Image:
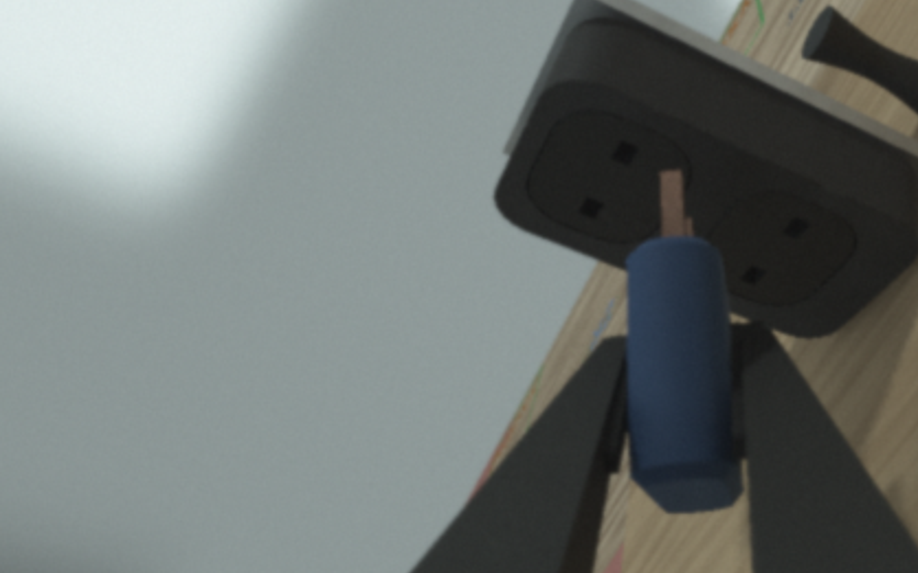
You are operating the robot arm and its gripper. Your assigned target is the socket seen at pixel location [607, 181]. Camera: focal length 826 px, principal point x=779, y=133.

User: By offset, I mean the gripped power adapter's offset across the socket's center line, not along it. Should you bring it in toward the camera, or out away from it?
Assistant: Out away from it

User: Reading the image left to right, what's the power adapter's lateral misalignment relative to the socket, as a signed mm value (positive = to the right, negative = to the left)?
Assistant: +16.1 mm

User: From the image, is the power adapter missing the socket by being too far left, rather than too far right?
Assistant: No

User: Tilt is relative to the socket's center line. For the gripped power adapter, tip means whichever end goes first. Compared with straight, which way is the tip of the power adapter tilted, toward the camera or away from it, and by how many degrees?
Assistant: Toward the camera, 14°

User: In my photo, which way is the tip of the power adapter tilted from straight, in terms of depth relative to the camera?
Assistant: Toward the camera

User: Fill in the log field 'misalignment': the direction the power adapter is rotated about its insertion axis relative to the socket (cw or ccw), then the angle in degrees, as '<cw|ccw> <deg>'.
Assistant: ccw 30

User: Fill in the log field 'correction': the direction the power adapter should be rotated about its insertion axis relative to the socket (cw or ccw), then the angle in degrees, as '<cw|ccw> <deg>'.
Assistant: cw 30

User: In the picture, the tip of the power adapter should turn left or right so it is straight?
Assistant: right
